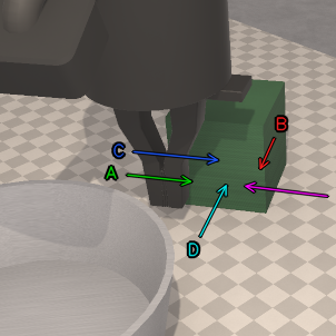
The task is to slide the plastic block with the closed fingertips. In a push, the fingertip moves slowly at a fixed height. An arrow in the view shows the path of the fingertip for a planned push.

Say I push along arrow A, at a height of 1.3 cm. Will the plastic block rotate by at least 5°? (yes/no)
yes
